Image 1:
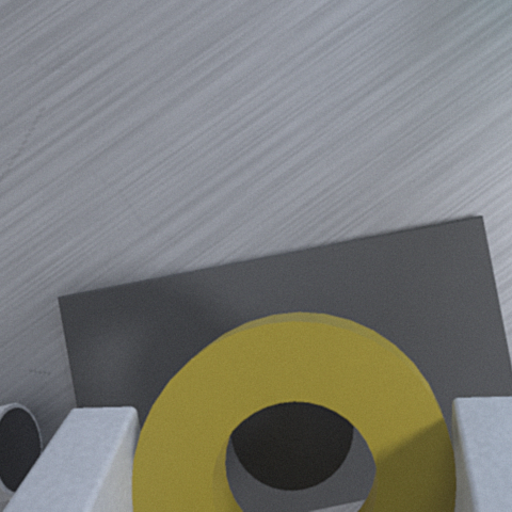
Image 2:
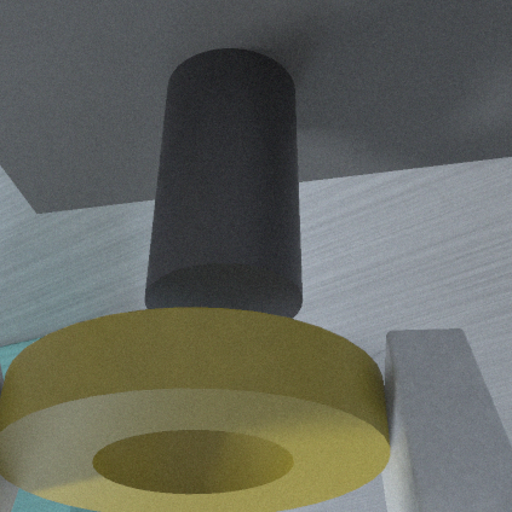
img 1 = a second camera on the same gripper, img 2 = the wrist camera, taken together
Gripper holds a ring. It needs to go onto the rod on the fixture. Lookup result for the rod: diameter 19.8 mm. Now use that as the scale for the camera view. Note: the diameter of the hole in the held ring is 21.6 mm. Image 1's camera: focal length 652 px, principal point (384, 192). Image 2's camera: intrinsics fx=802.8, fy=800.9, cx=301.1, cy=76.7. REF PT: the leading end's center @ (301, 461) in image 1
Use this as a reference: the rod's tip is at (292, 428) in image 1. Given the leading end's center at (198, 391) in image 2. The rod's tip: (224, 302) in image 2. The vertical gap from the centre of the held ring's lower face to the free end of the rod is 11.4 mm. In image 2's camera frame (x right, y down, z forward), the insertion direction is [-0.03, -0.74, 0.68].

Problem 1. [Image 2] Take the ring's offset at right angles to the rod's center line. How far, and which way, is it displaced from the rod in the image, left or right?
2.6 mm left

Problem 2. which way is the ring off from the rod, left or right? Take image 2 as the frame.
left

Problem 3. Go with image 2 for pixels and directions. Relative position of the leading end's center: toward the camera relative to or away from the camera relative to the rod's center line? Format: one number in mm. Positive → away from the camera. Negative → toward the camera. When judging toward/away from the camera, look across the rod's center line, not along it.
-0.6

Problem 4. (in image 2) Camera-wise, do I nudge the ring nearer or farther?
farther
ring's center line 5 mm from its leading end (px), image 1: (297, 475)
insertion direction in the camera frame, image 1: [-0.03, 0.03, 1.00]
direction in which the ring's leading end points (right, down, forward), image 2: [-0.03, -0.74, 0.68]
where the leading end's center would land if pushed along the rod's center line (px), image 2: (203, 300)
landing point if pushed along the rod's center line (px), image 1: (308, 433)
